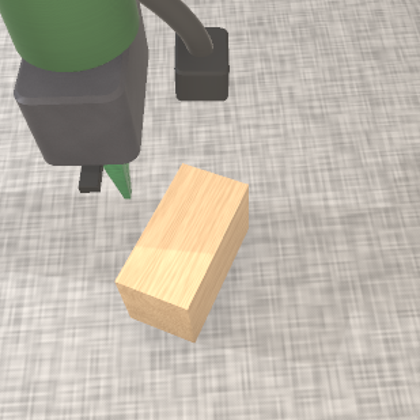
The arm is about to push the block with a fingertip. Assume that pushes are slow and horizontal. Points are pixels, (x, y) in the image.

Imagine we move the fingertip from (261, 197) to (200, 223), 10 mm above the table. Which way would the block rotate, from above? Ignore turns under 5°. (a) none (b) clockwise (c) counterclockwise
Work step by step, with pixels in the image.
In the image, it goes mostly left.
The center of mass is at (188, 252). Projected to the push's height, it's at (190, 265).
The push's line passes above the center of mass.
Pushing left, above the center of mass, turns it counterclockwise.
Answer: c
